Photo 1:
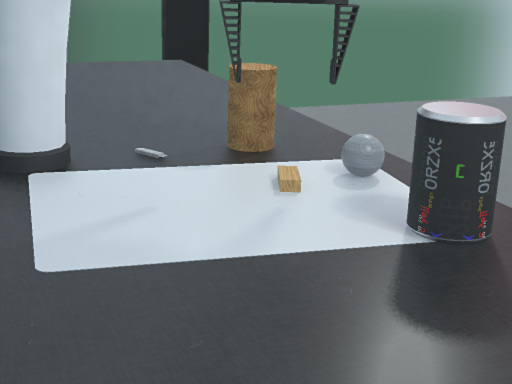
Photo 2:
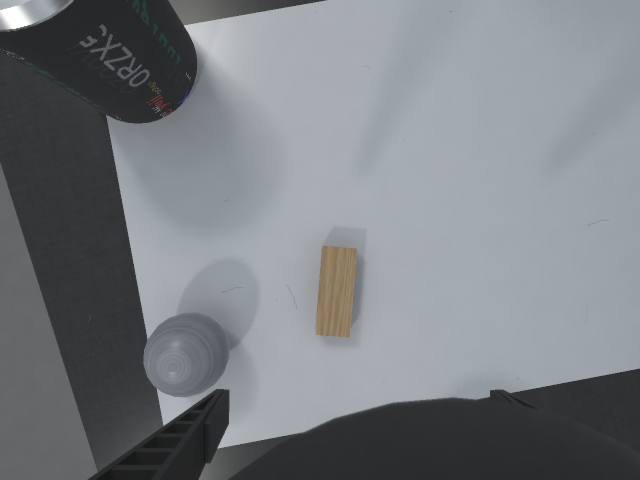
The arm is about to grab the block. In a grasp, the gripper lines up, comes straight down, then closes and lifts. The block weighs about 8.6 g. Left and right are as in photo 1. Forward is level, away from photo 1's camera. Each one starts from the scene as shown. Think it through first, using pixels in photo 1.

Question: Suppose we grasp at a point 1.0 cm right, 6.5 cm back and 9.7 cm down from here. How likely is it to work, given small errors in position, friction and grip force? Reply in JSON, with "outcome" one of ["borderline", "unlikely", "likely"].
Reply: Open fingertips: [246, 190] and [339, 190]
Their height above the table: 0.5 cm
Way in: clear.
Between the pads: nothing. They close 0.3 cm to the side of it.
Answer: {"outcome": "unlikely"}

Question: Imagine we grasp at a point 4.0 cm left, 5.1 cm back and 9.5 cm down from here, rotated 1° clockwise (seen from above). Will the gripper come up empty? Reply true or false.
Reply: Open fingertips: [197, 182] and [289, 183]
Their height above the table: 0.7 cm
Way in: a finger hits the block at [290, 176].
Answer: true
